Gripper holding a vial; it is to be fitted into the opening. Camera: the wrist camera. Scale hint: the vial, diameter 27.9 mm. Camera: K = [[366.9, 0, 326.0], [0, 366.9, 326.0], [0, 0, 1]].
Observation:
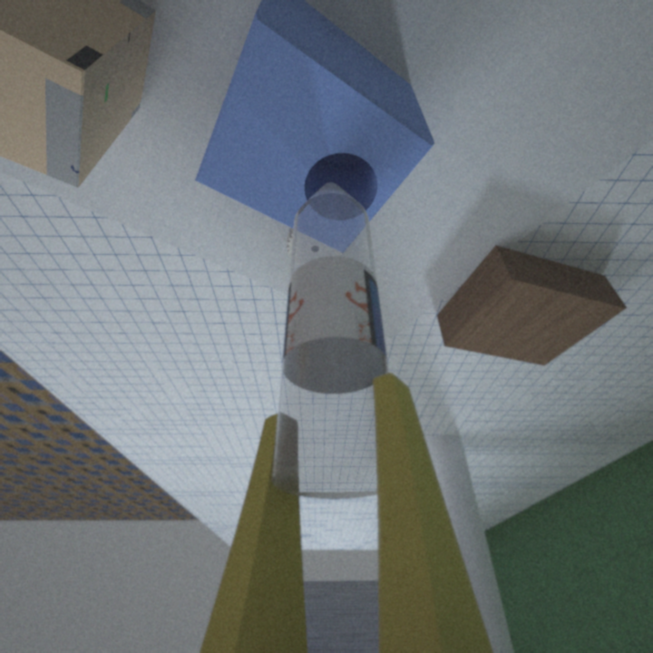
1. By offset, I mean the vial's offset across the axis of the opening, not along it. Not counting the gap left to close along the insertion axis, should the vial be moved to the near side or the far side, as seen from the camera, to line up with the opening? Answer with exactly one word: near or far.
far
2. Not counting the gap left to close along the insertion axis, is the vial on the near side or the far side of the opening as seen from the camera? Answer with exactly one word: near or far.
near
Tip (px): (330,190)
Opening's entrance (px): (340,189)
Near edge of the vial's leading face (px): (330,182)
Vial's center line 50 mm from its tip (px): (332,274)
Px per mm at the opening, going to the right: 2.4
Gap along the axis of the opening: 3 mm
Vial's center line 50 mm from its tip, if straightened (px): (332,274)
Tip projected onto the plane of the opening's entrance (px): (330,187)
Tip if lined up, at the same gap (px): (341,192)
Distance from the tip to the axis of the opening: 4 mm
